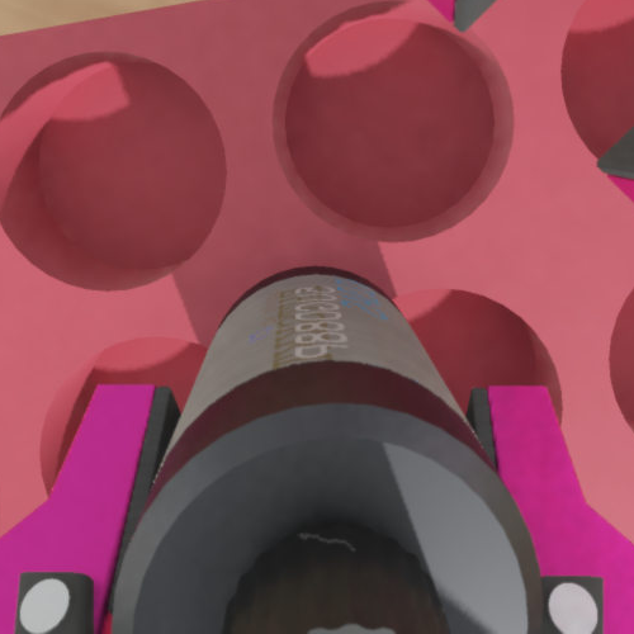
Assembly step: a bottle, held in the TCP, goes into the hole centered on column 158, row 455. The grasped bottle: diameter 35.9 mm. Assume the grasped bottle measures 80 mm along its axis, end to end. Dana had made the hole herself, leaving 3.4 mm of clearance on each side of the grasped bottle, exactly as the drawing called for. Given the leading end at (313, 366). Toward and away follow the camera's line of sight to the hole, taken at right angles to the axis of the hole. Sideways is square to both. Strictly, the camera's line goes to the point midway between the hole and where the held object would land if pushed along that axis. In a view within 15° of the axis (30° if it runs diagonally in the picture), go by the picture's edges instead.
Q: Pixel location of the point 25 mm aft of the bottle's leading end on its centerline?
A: (318, 423)
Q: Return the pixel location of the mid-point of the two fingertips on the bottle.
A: (324, 422)
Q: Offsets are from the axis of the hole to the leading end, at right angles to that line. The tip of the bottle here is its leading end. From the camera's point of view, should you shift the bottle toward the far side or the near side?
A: The far side
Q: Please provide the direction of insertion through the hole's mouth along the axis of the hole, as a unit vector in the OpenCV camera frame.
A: [0.01, -0.02, 1.00]
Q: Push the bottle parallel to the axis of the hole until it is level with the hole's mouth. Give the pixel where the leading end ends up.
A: (314, 361)
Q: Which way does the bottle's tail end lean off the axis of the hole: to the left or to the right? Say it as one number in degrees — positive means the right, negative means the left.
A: 5
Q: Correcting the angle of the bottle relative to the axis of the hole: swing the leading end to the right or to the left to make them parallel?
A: Right
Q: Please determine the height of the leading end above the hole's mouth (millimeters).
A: 3
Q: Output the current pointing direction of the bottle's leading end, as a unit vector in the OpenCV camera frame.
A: [-0.09, -0.01, 1.00]
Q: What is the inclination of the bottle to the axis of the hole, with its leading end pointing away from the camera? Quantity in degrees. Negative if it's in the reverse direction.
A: 3
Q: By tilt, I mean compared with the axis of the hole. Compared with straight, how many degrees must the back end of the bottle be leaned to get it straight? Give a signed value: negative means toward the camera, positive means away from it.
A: +3°
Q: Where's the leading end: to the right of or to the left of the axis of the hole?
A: Right
